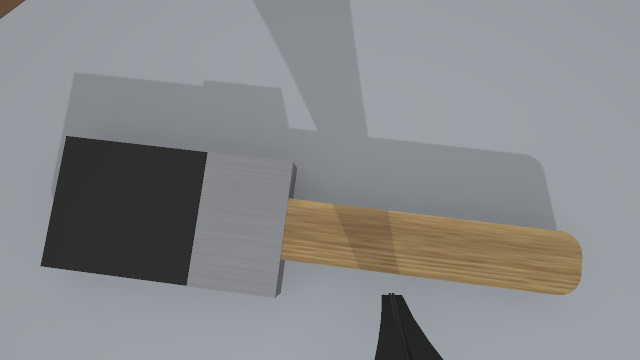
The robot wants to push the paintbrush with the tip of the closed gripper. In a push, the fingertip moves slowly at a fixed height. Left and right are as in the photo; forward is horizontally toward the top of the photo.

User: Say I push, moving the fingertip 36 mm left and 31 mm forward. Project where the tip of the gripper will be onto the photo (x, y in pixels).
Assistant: [269, 199]

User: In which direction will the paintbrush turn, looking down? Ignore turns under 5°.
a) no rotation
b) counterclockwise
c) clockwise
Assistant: b

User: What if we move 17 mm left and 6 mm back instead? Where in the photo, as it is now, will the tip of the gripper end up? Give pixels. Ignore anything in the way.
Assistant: [332, 325]
